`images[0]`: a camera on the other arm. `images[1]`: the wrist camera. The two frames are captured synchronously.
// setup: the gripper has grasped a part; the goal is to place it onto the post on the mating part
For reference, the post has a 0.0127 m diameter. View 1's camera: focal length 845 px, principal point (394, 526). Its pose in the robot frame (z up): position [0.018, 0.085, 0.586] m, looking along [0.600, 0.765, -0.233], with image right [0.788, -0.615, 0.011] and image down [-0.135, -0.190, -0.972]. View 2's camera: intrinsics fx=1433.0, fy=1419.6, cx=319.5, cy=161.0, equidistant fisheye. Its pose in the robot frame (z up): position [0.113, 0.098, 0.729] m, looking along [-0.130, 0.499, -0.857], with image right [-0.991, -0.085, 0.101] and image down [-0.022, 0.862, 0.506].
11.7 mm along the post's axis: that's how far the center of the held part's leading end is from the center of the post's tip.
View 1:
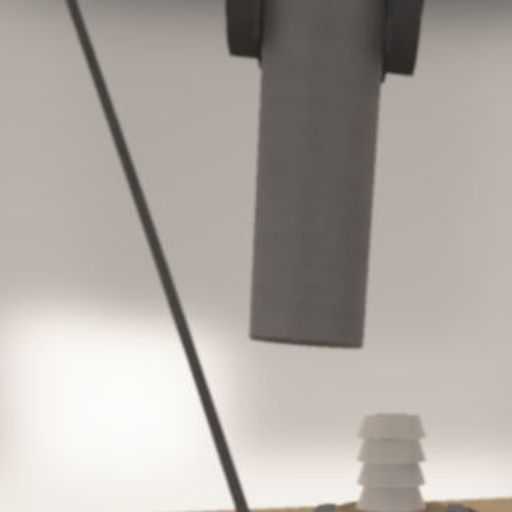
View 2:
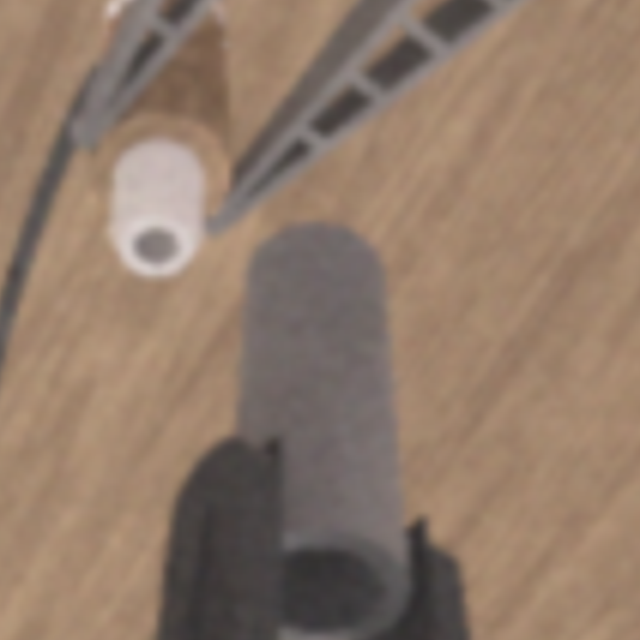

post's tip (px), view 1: (391, 414)
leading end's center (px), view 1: (306, 344)
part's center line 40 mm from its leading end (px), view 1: (321, 70)
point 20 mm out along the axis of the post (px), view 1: (391, 298)
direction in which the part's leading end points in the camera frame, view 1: [-0.07, 0.98, 0.16]
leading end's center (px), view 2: (315, 279)
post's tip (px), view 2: (156, 246)
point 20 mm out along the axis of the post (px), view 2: (152, 342)
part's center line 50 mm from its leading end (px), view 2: (317, 571)
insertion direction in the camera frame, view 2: [-0.07, -0.54, 0.84]
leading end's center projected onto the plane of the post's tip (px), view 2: (309, 225)
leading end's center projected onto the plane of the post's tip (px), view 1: (307, 419)
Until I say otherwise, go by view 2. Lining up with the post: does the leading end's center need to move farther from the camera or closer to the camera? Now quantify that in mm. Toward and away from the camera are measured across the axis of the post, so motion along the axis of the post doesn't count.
farther, 2.6 mm
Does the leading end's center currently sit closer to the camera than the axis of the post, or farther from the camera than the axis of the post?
closer
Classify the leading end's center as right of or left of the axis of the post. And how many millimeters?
right, 20.5 mm
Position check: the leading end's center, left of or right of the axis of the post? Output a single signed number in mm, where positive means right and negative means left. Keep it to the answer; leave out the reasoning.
+20.5
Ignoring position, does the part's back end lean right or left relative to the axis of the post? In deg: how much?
left, 4 degrees
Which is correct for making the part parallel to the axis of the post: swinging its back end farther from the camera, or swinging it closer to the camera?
farther
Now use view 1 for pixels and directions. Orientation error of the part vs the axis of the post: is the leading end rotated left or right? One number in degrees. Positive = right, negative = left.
-4
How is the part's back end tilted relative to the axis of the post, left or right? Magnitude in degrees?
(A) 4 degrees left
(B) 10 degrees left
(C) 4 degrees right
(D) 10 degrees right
C
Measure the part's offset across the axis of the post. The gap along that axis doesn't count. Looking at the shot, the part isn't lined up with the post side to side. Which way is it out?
Left
